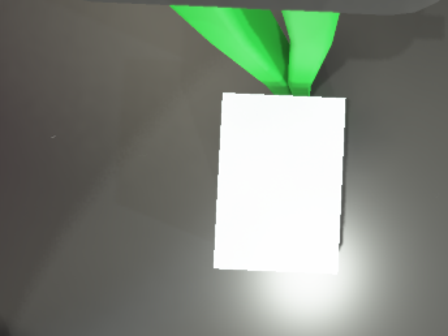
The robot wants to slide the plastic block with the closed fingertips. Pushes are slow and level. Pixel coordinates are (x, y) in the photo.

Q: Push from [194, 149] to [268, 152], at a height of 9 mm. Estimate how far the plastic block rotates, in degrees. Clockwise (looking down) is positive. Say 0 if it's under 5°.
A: 19
